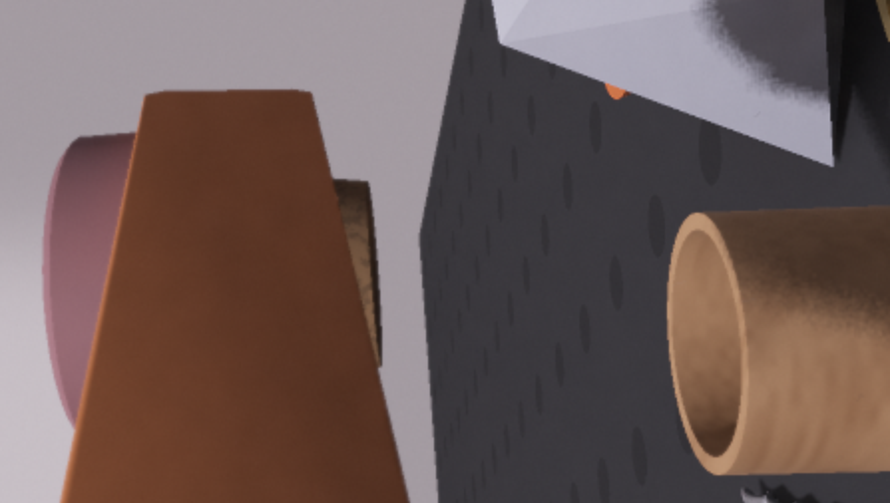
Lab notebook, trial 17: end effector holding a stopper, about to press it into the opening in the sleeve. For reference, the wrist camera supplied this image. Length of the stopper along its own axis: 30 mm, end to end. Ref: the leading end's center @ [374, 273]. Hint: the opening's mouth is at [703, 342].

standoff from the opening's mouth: 34 mm

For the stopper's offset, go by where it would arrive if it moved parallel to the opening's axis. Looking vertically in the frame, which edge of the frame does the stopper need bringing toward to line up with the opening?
The bottom edge
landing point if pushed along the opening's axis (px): [718, 262]

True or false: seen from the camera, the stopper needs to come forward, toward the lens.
False

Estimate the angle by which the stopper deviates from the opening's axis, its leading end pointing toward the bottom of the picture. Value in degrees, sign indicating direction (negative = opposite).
-1

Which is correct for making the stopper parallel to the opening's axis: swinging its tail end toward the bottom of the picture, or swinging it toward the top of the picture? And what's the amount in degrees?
1° up
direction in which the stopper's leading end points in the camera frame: [0.98, -0.07, -0.16]

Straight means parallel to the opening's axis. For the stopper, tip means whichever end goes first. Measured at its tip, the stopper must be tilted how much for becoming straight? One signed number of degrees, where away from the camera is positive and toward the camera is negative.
+5°

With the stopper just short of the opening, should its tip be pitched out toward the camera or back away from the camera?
Back away from the camera
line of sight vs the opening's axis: 74°
